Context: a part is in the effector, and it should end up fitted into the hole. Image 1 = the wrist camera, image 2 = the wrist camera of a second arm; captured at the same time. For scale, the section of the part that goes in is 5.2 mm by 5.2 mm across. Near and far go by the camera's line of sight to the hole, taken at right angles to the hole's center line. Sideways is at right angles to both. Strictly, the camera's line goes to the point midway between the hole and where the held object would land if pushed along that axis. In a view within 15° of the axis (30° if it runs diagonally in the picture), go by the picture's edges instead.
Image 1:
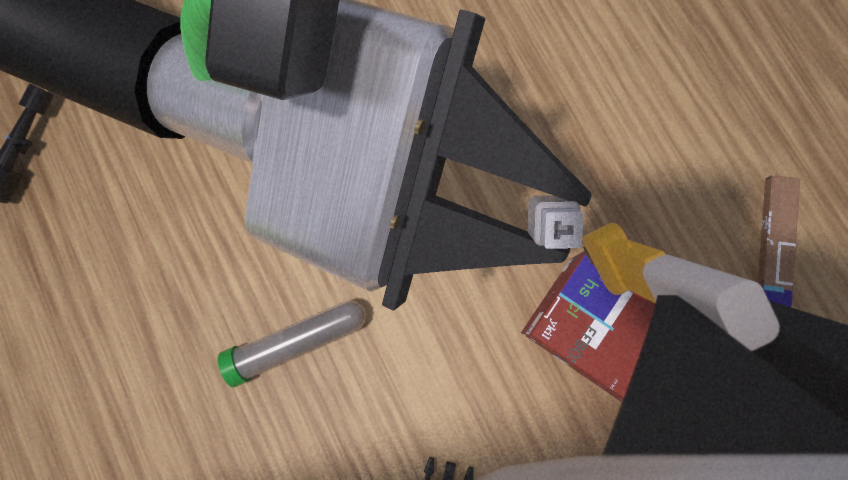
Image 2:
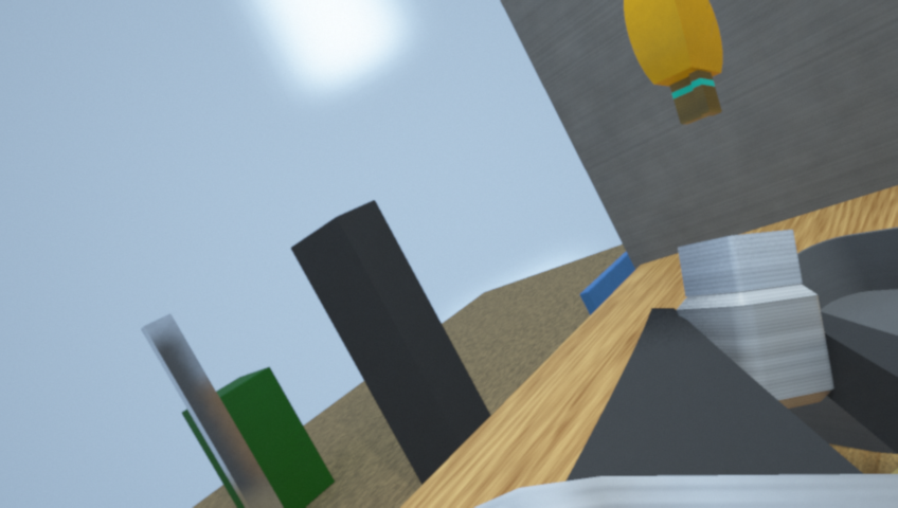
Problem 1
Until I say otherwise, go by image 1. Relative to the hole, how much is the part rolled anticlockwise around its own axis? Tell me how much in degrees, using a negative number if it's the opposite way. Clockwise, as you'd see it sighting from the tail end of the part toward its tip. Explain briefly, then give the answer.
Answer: Across its tip, its midline runs from [586, 255] to [604, 246]
Matched to the hole, that would run from [585, 251] to [605, 250]
So it's rolled about 27° anticlockwise
Final answer: 27
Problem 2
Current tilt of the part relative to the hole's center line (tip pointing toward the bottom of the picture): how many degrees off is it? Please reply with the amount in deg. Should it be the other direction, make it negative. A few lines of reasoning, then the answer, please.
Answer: Tip at [595, 250]
50 mm back along its center line: [676, 285]
If it were straight, that would be at [675, 322]
The difference has a component of 36.4 px toward the top of the picture
At about 5.23 px/mm, that's 36.4 / 5.23 = 7.0 mm
Its tail end leans asin(7.0 / 50) = 8° that way, so its tip points toward the bottom of the picture
Final answer: 8
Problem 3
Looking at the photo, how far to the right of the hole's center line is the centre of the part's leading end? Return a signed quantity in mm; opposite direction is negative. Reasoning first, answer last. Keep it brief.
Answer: Tip at [595, 250], hole at [564, 230]
Gap along the axis ≈ 19.7 mm
Pushed straight in, it lands at [576, 234]
Its miss has a component of 13.0 px to the right
Scale that way ≈ 3.28 px/mm
Offset = 13.0 / 3.28 = 4.0 mm
Final answer: 4.0
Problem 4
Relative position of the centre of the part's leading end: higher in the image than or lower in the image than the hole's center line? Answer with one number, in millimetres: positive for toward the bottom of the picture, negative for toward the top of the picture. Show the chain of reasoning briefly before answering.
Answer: Tip at [595, 250], hole at [564, 230]
Gap along the axis ≈ 19.7 mm
Pushed straight in, it lands at [576, 234]
Its miss has a component of 3.6 px toward the bottom of the picture
Scale that way ≈ 3.19 px/mm
Offset = 3.6 / 3.19 = 1.1 mm
Final answer: 1.1
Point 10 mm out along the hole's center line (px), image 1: [572, 238]
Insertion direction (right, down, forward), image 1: [0.02, -0.26, 0.96]
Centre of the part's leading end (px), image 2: [699, 118]
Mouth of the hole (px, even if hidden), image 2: [732, 238]
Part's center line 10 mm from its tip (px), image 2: [682, 57]
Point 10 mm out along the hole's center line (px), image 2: [721, 172]
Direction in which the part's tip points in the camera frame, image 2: [0.25, 0.97, -0.04]
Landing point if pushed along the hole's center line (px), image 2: [720, 242]
